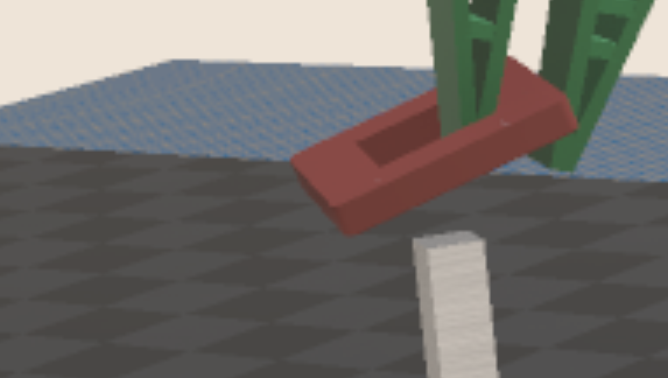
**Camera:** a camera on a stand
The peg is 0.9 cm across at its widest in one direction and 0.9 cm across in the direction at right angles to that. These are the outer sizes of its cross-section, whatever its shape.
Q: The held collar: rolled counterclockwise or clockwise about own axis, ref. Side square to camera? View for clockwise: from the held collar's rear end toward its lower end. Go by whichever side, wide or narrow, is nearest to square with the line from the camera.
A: Counterclockwise
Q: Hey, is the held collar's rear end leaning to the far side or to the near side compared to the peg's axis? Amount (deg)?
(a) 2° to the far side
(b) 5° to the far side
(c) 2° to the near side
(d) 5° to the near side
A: d
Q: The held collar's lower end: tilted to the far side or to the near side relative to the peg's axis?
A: Far side
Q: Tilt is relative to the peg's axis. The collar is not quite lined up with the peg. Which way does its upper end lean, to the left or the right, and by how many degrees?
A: To the left, 17°
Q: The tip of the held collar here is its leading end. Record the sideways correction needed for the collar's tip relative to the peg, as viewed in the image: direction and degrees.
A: Left, 17°
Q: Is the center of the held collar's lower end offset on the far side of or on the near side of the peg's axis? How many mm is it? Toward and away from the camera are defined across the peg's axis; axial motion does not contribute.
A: Can't tell exactly from this view: probably between 1.0 mm to the near side and 10.0 mm to the far side. I'd look again from closer, or from another side.
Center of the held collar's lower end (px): (437, 158)
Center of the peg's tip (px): (447, 239)
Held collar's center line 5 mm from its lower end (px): (424, 129)
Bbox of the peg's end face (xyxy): [412, 230, 483, 249]
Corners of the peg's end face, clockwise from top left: (412, 238), (467, 230), (483, 240), (427, 249)
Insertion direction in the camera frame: [0.09, 0.95, 0.29]
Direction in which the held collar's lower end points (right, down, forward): [0.37, 0.85, 0.37]
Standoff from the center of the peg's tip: 12.5 mm
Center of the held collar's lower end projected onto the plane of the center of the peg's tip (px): (446, 238)
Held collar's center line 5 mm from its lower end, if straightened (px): (433, 126)
